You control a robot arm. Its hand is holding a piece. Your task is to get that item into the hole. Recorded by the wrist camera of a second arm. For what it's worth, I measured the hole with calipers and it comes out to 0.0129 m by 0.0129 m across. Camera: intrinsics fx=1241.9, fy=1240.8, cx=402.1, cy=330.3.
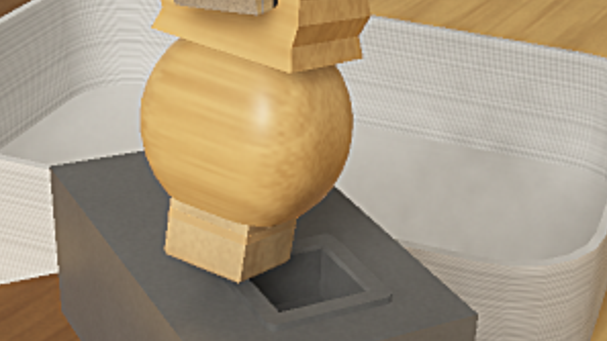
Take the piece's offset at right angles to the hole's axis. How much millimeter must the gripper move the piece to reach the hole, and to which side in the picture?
10.0 mm to the right

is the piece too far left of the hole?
yes

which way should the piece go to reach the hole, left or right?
right

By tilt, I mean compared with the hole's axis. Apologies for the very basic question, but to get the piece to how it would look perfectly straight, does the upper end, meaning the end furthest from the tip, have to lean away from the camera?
No

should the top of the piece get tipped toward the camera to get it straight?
yes

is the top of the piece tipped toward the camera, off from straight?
no

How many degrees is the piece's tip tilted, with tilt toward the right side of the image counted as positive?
-7°

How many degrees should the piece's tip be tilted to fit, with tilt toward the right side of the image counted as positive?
7°

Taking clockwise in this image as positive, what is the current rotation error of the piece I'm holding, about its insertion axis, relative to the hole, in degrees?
-30°

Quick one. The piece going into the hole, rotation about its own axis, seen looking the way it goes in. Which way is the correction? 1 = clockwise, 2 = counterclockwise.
1

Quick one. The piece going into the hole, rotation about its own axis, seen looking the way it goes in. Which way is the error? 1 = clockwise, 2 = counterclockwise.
2
